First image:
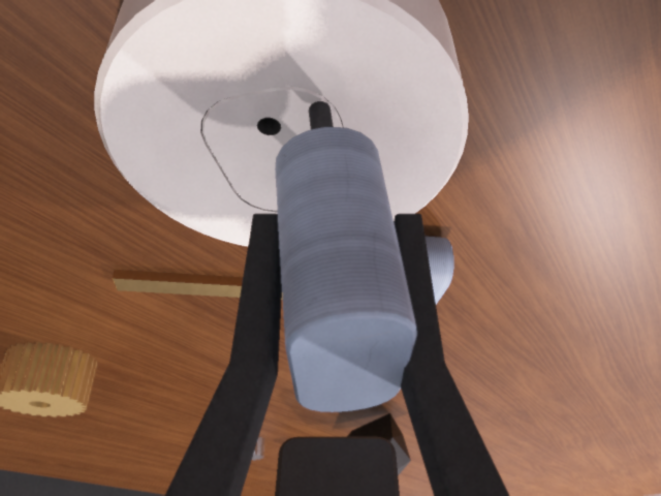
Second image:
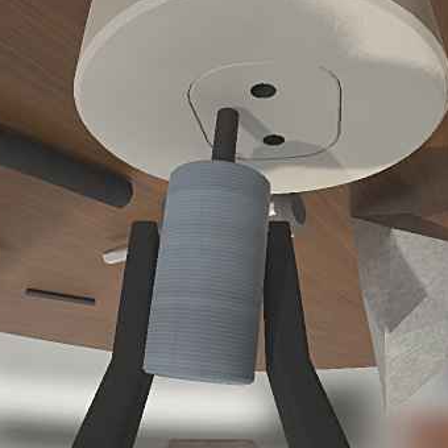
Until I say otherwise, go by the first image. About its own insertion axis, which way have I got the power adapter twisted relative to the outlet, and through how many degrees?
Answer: Clockwise, through 13 degrees.
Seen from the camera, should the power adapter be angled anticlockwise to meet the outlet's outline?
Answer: Yes
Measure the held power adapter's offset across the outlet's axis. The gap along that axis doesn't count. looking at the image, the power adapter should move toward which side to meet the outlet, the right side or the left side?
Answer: the left side
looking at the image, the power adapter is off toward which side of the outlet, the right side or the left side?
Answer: the right side
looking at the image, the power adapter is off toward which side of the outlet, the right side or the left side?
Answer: the right side
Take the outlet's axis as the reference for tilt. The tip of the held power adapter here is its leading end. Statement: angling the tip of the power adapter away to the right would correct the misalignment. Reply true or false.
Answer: true
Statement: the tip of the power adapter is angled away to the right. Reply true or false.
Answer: false
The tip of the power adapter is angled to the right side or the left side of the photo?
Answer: It is angled to the left side.
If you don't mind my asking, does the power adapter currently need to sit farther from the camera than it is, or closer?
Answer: farther
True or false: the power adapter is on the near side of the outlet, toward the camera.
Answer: True
